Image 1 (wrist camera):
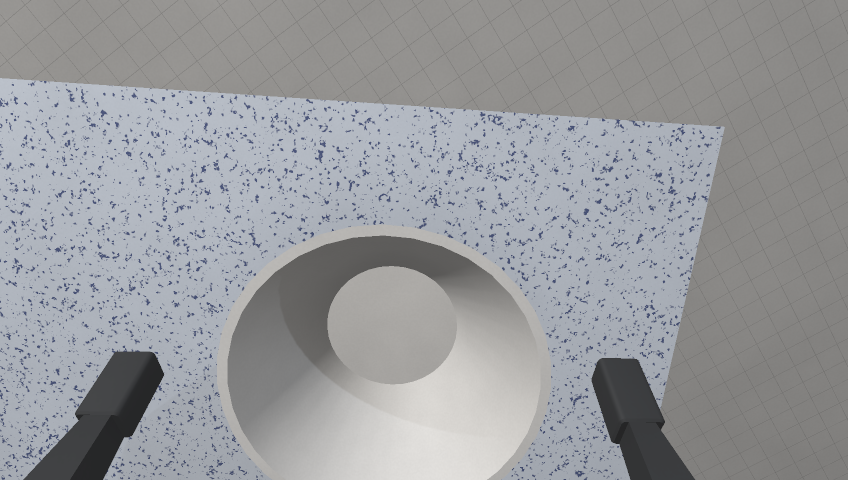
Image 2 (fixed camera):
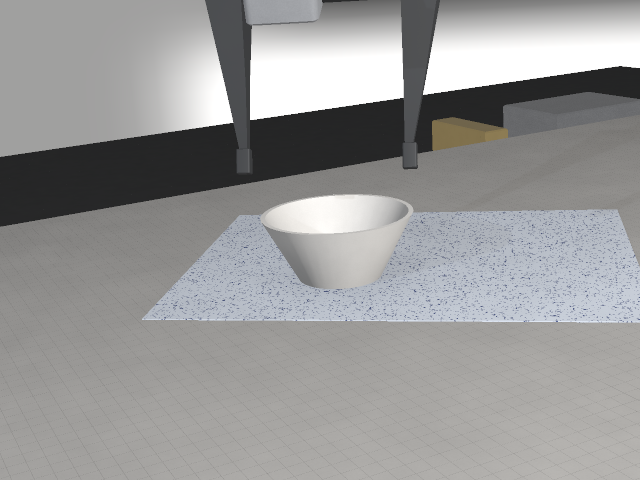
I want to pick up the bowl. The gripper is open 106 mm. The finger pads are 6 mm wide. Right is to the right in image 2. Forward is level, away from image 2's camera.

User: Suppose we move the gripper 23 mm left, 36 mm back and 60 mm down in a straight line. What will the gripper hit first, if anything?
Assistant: Nothing
